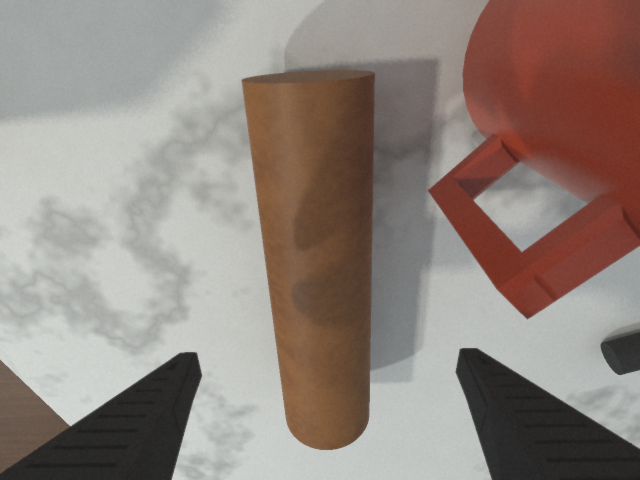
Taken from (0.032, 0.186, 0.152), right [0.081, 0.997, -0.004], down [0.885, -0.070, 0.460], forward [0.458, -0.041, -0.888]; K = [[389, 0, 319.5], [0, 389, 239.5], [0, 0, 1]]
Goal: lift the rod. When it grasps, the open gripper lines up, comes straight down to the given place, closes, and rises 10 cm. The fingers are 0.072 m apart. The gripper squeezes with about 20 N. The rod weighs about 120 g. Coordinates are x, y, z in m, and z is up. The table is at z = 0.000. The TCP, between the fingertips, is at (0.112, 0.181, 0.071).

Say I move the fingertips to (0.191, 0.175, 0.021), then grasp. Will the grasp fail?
No

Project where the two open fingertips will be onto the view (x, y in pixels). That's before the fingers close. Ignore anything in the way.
(252, 407) and (399, 405)

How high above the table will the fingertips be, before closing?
0.021 m
